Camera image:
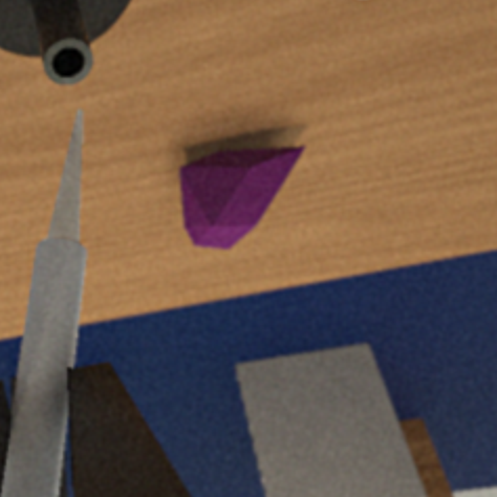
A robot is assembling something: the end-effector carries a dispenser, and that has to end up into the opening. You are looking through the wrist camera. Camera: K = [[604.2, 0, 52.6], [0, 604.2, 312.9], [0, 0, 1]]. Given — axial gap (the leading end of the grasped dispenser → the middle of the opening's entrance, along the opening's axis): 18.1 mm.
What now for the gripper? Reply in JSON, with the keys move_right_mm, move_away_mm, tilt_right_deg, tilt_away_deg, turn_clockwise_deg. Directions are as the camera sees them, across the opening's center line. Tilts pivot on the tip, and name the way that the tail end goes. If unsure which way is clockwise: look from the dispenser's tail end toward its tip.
{"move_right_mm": -0.1, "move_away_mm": -0.1, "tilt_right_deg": 17, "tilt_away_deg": -15, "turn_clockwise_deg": 0}
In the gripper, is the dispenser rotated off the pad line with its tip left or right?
Right
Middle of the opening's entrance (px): [68, 62]
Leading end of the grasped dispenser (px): [80, 111]
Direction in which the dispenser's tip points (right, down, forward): [0.13, -0.95, 0.30]
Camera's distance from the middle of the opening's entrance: 15.1 cm
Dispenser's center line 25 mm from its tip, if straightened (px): [99, 192]
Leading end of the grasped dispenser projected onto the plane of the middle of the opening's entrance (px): [68, 63]
